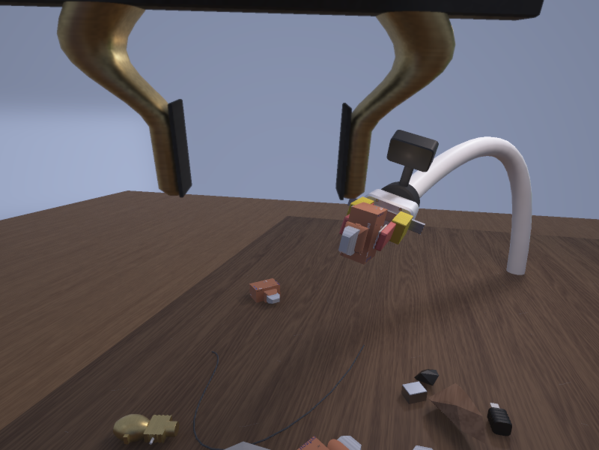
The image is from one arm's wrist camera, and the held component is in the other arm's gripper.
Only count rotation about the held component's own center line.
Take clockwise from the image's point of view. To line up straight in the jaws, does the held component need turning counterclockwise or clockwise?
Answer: Clockwise
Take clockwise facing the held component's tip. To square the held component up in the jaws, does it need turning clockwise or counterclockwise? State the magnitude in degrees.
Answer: 5 deg clockwise
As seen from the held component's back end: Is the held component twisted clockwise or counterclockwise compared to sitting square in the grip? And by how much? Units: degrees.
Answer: 5 deg clockwise
